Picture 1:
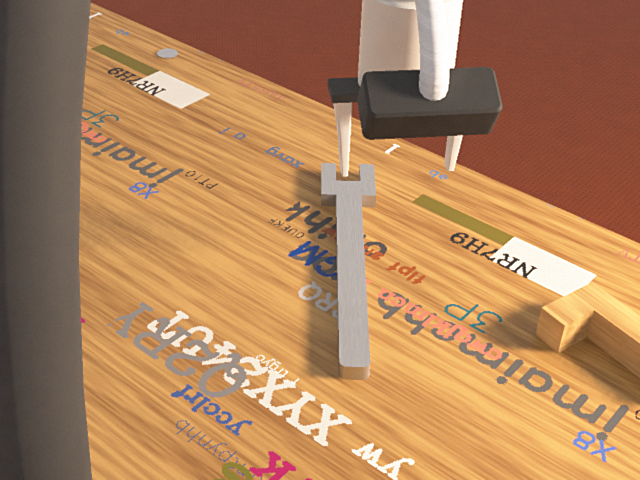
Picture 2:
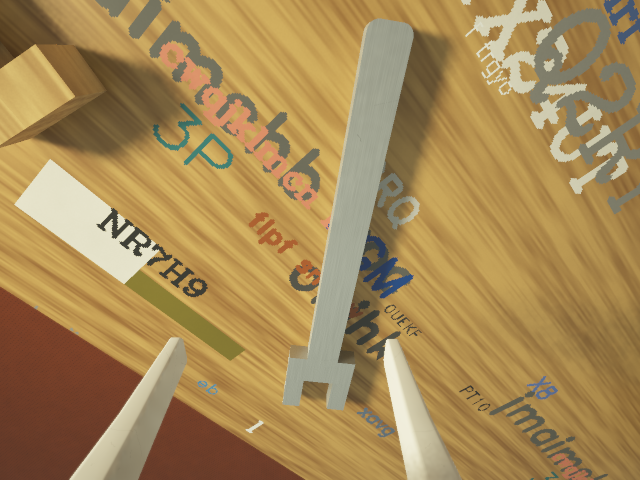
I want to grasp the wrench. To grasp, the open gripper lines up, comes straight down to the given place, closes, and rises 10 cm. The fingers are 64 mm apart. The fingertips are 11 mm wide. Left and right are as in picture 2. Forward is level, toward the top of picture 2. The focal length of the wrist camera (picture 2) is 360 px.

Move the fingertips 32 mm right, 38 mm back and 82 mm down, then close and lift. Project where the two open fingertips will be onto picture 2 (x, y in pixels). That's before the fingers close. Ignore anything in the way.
[300, 294] and [412, 295]

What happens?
It's held firmly, and lifts cleanly.

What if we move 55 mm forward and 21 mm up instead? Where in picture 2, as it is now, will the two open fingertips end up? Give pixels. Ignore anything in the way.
[101, 221] and [425, 224]

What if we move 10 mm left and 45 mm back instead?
[178, 438] and [347, 439]

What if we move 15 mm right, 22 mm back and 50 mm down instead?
[260, 305] and [395, 306]

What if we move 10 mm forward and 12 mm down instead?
[190, 301] and [380, 302]

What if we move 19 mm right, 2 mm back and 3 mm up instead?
[242, 359] and [444, 360]

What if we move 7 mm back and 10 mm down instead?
[198, 344] and [378, 345]
